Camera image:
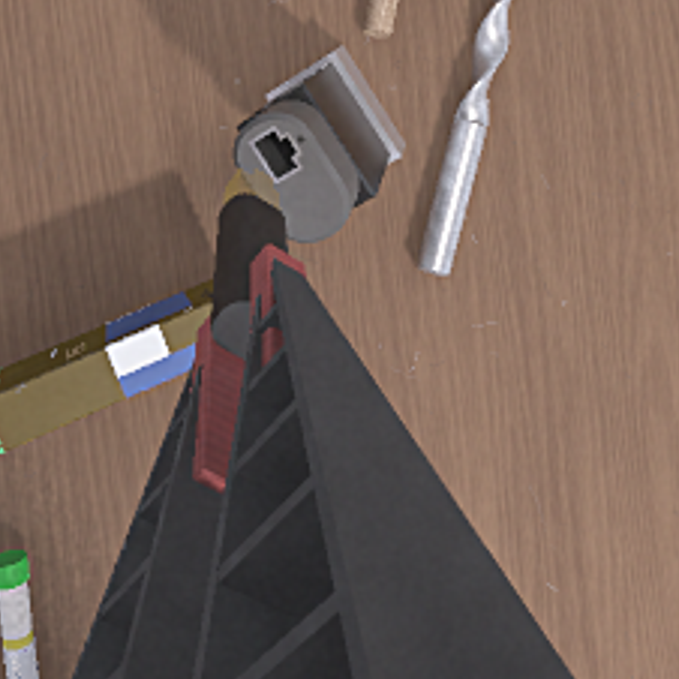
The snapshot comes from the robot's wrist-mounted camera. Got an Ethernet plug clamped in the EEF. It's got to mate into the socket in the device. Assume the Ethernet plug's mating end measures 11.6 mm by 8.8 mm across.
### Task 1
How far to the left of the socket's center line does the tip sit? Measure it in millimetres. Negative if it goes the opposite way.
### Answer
0
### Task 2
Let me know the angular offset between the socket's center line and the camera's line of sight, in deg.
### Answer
19.0°
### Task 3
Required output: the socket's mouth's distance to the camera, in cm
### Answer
21.4 cm
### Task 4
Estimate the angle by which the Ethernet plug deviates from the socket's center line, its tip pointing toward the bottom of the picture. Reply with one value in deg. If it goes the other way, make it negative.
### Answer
-10.8
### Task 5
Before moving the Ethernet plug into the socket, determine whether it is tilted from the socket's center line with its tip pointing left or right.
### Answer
left
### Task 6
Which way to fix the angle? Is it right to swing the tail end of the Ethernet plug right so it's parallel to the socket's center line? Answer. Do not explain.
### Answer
no
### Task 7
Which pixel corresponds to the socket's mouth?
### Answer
(275, 155)
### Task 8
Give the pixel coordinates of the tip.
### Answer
(252, 189)
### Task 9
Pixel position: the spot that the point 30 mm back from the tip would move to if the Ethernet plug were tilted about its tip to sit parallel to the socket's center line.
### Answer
(216, 229)
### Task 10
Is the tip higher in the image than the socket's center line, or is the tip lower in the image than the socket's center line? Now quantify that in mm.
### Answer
lower, 2 mm
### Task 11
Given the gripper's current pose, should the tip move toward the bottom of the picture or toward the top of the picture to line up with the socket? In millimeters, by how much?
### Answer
up, 2 mm
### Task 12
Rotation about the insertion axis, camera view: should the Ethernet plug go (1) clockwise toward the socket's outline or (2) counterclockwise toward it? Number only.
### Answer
1
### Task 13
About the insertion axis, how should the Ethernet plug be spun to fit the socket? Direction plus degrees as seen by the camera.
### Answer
CW 20.2°
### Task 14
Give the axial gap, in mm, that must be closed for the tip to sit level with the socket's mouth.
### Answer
Can't tell exactly from this far: about 9 to 31 mm. A closer look would help.
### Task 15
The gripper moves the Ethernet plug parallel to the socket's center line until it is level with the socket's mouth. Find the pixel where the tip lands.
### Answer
(276, 162)
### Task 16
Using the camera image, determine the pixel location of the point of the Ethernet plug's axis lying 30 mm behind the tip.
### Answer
(252, 255)
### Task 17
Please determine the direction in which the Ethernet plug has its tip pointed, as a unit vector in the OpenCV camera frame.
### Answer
[0.02, -0.44, 0.90]
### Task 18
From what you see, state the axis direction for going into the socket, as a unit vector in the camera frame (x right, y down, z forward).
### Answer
[0.28, -0.25, 0.93]
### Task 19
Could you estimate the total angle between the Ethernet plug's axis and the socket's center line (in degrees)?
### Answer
18.2°
